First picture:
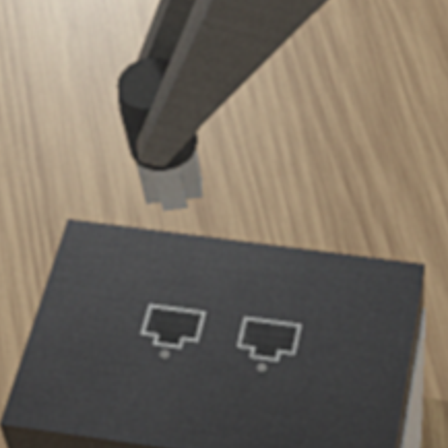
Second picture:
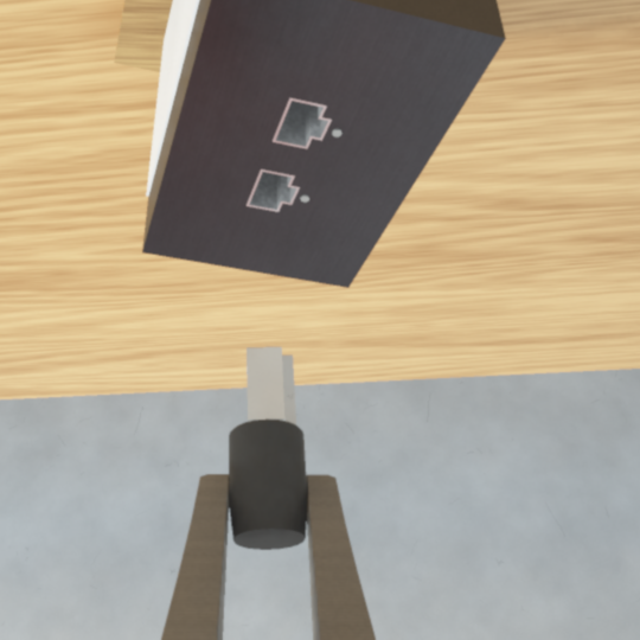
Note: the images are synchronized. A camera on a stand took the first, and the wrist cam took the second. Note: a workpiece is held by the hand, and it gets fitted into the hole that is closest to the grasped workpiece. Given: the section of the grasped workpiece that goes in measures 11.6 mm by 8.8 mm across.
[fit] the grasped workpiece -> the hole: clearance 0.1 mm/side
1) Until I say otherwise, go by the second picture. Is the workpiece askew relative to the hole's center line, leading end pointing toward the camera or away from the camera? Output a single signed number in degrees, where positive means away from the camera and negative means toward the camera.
-2.6
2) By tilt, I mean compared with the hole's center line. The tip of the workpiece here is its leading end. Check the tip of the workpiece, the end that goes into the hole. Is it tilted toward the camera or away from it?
Toward the camera
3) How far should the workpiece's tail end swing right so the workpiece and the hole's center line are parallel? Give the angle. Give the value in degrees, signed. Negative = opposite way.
-1.9
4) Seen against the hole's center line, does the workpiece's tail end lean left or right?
right
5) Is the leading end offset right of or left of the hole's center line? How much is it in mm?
1 mm left
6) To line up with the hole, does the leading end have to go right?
yes
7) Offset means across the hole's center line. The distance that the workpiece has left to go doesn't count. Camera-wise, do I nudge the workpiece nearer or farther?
farther
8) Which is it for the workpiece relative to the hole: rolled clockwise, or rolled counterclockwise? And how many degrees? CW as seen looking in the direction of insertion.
15.5° counterclockwise
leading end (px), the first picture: (174, 188)
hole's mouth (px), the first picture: (173, 323)
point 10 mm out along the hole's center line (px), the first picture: (169, 298)
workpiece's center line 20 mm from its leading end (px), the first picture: (160, 129)
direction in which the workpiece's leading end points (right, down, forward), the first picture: [0.06, 0.62, 0.78]
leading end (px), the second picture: (263, 360)
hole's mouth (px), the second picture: (270, 191)
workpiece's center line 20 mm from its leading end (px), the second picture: (266, 459)
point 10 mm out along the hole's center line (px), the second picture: (269, 225)
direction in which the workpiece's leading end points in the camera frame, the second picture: [-0.02, -0.84, 0.54]
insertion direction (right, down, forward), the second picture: [0.01, -0.82, 0.58]
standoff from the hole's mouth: 47 mm
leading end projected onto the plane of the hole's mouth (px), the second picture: (265, 177)
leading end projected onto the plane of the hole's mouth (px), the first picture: (193, 316)
